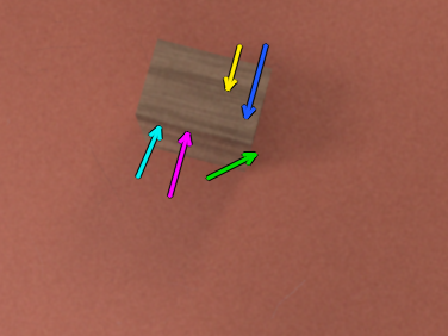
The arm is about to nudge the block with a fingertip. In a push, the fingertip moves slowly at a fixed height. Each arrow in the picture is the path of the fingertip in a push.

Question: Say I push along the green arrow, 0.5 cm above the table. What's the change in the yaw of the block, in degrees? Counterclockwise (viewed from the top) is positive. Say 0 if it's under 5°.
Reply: 23
